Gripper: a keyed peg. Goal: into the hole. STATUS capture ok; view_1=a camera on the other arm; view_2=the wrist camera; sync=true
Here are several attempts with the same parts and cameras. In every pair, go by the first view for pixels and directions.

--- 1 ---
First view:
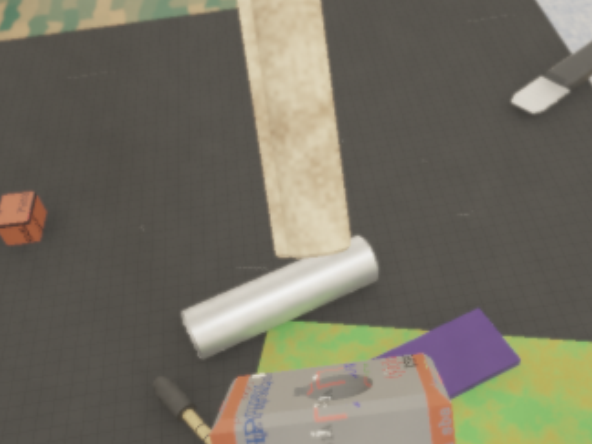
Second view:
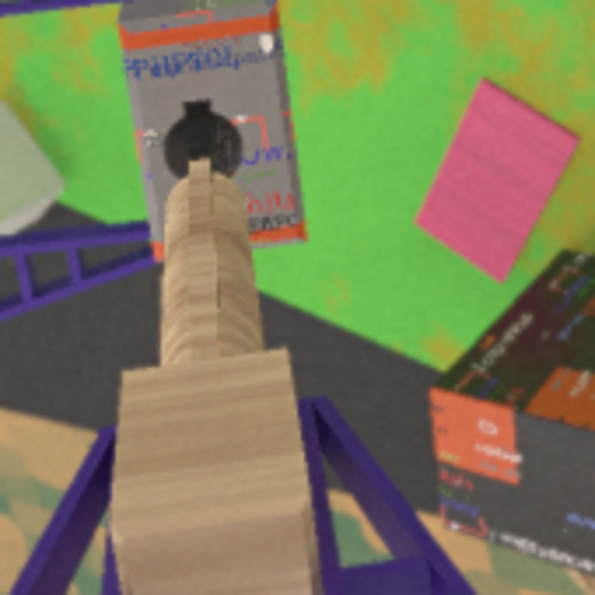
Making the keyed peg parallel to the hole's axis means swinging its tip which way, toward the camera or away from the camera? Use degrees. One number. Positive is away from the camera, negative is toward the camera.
0

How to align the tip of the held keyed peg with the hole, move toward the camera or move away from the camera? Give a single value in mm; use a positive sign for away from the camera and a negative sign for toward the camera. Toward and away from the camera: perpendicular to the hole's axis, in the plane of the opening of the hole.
0.0

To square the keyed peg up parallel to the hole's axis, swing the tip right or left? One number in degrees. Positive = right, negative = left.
0

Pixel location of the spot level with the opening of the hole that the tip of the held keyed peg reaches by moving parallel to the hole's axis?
(338, 386)

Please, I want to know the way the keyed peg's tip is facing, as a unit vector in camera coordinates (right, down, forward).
[0.13, 0.97, 0.20]

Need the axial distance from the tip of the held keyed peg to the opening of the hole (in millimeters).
27.3 mm

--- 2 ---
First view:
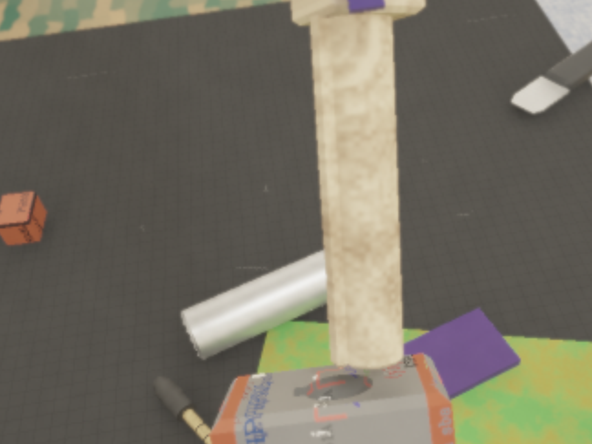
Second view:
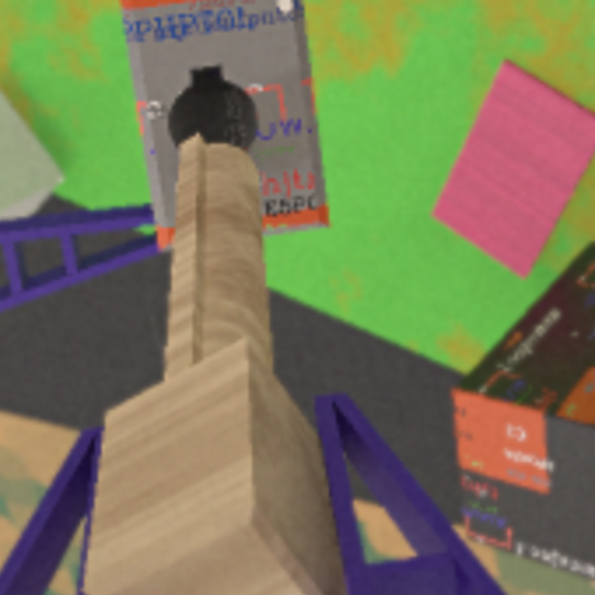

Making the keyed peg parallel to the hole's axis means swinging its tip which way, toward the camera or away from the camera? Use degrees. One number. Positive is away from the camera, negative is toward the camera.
-2

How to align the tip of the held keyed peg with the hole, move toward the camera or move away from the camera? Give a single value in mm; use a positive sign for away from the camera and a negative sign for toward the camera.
+0.5

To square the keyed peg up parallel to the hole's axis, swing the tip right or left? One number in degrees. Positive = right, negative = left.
+4

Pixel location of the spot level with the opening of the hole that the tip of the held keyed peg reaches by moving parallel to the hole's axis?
(375, 382)

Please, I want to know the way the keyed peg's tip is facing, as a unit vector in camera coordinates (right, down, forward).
[0.05, 0.97, 0.24]

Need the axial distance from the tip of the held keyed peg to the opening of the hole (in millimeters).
4.8 mm

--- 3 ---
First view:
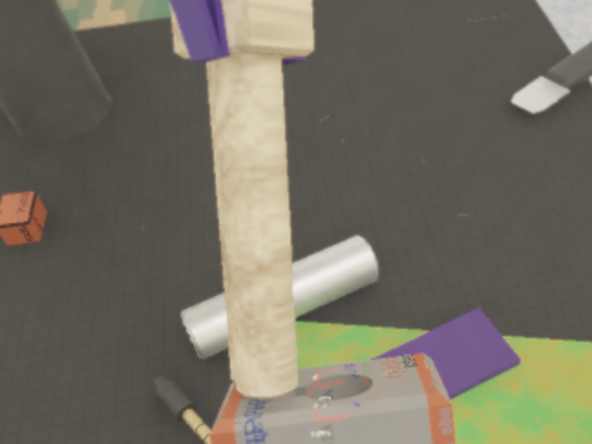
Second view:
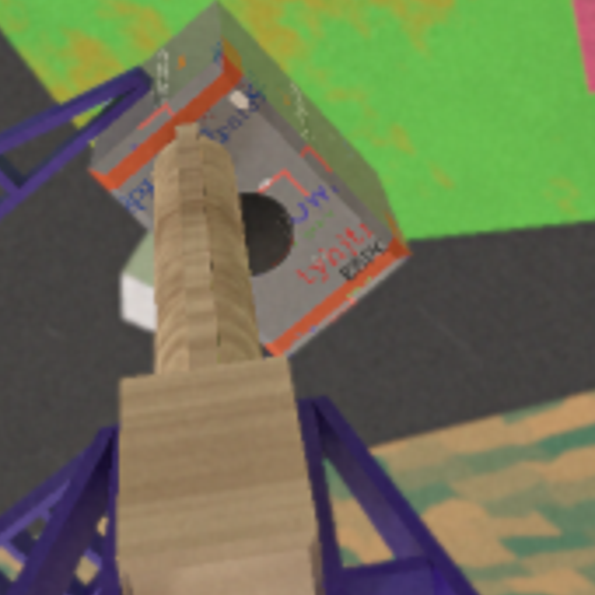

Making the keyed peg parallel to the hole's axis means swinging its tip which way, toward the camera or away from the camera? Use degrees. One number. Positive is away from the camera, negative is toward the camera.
-3

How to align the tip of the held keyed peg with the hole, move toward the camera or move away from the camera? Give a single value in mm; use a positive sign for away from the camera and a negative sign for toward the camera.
-2.3

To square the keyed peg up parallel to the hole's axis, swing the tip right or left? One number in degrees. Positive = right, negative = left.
+5

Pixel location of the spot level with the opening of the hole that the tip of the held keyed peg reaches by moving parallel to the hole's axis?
(268, 393)

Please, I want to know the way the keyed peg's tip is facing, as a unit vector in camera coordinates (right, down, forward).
[0.03, 0.97, 0.25]

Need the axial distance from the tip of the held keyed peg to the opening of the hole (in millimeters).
1.3 mm

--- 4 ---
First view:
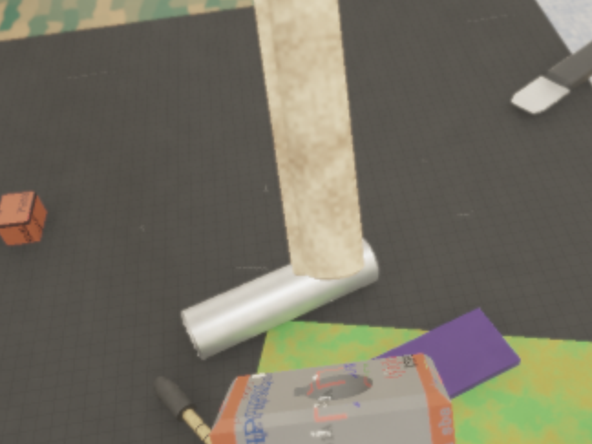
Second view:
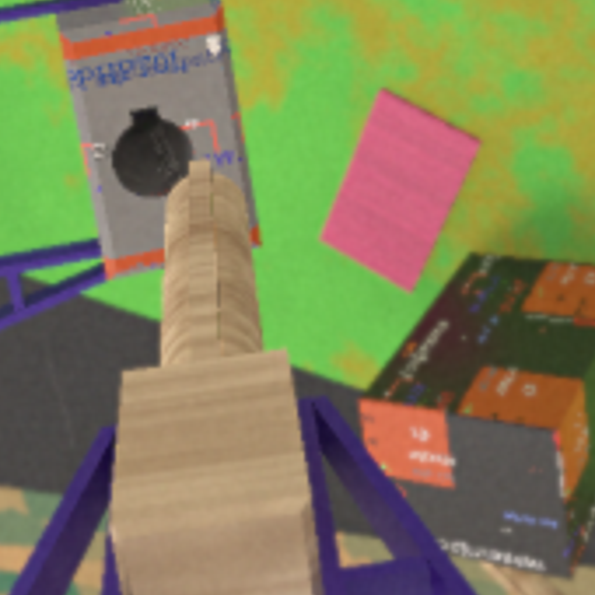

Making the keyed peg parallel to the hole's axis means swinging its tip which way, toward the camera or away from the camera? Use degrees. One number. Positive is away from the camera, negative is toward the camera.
-8

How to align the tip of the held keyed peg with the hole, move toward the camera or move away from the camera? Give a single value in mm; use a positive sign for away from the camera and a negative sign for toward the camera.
-5.4

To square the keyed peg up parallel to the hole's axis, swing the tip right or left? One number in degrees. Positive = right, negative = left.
+1

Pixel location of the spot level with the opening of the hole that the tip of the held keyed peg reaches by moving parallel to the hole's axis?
(348, 376)

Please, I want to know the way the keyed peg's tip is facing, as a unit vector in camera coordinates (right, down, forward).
[0.11, 0.94, 0.33]

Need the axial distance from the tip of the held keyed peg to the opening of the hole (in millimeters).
22.3 mm

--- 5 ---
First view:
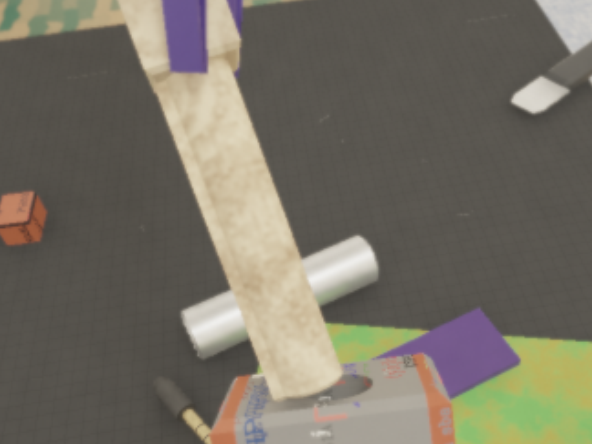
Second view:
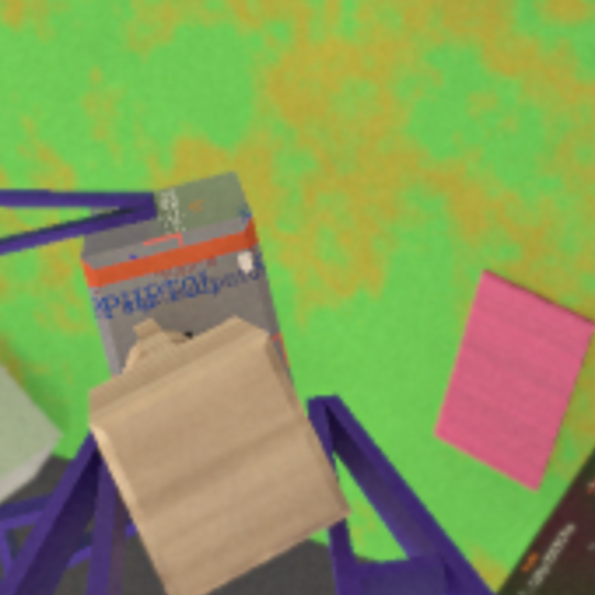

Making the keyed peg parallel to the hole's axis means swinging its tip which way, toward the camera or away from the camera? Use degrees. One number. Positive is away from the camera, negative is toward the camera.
+6

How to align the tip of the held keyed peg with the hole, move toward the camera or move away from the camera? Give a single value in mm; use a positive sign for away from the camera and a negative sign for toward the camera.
+2.6

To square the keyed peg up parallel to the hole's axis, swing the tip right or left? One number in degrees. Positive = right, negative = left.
-12

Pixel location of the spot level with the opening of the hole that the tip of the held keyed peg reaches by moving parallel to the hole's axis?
(315, 394)

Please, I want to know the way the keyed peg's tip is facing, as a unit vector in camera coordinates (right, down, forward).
[0.34, 0.94, 0.10]

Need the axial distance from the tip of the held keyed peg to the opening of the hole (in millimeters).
1.7 mm

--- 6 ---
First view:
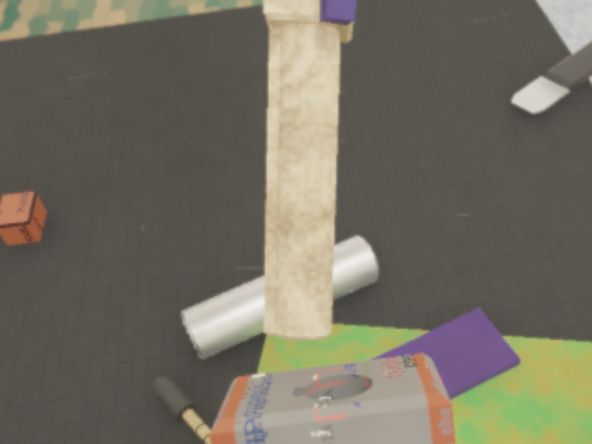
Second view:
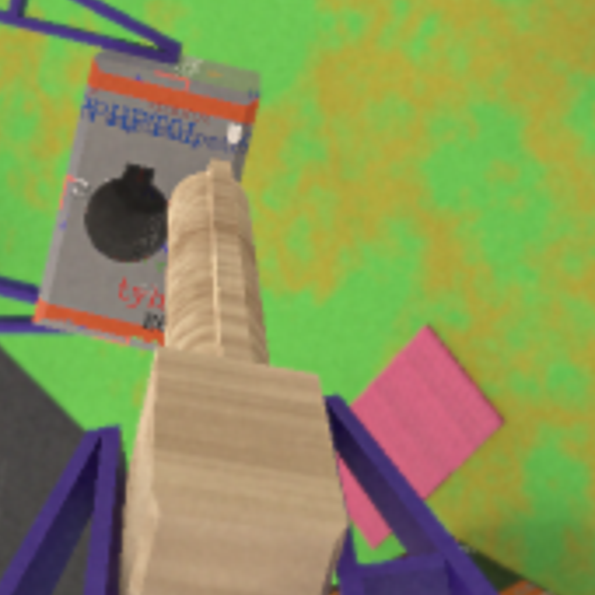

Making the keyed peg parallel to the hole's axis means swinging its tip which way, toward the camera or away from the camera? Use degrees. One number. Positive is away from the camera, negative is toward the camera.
+5

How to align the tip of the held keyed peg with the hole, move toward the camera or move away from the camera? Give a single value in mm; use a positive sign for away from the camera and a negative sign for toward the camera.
-12.5

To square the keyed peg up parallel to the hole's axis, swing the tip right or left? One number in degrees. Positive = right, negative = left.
+10

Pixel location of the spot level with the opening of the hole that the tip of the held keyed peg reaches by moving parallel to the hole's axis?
(307, 371)

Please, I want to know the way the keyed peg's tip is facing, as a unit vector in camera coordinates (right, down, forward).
[-0.03, 0.99, 0.10]

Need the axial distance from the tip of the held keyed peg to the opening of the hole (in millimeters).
8.1 mm
